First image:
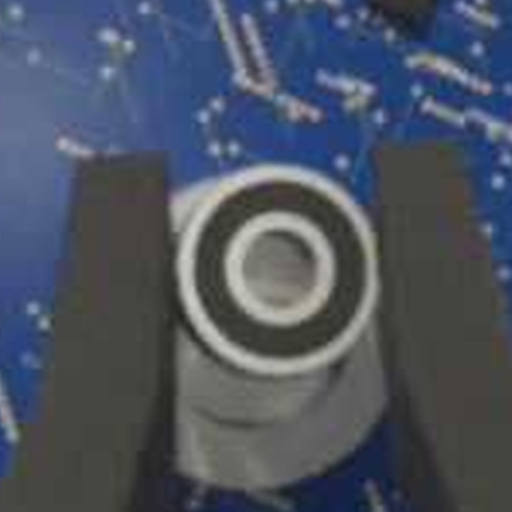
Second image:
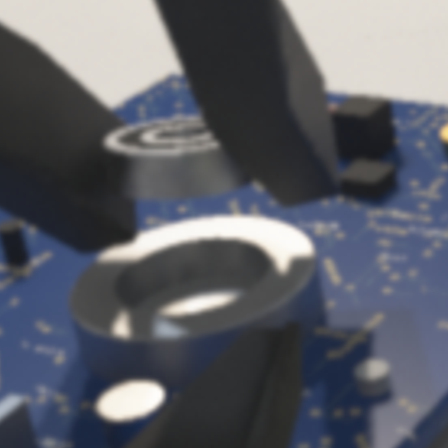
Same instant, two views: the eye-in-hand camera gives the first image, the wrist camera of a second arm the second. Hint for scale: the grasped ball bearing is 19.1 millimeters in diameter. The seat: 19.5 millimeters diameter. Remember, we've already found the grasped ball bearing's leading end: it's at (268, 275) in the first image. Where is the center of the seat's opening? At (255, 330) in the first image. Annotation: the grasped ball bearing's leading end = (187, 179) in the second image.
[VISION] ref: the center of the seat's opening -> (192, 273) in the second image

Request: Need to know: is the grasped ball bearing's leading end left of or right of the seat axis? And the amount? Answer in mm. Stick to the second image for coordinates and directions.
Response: Right, 2 mm
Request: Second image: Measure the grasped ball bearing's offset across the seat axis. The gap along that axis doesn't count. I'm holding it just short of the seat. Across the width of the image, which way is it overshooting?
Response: To the right.
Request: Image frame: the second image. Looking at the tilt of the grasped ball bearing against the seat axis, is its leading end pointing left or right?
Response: Left
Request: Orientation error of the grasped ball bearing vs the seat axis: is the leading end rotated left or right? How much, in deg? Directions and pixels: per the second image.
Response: Left, 6°
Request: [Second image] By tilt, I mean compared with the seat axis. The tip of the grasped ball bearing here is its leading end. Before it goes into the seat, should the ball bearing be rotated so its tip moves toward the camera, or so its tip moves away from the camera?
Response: It should be rotated so its tip moves away from the camera.
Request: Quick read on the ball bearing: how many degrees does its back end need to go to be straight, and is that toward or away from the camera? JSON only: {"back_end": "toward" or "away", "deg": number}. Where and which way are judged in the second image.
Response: {"back_end": "toward", "deg": 10}
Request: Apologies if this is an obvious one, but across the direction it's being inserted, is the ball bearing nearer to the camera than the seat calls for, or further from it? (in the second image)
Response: further
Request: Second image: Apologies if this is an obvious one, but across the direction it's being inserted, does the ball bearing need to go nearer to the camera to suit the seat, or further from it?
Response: nearer
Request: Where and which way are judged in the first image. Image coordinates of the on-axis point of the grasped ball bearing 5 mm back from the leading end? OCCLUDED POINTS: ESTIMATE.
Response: (278, 269)
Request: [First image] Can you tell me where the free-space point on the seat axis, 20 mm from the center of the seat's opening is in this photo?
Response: (288, 356)
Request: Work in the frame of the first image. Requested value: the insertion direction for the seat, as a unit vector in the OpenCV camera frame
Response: [-0.15, 0.12, 0.98]
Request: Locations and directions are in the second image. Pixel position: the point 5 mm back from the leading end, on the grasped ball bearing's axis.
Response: (183, 140)
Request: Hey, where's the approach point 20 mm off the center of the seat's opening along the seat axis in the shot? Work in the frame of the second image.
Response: (161, 126)
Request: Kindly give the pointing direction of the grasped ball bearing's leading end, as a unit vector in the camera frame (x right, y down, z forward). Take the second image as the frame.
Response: [0.05, 0.96, 0.26]
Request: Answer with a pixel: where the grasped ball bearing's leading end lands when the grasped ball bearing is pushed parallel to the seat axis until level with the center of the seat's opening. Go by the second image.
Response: (202, 249)
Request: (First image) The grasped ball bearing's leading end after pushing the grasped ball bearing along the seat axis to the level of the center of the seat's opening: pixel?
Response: (253, 267)
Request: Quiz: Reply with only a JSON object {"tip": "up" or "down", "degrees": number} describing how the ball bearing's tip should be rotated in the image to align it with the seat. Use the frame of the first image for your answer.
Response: {"tip": "up", "degrees": 11}
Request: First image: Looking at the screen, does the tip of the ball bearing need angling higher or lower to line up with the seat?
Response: Higher
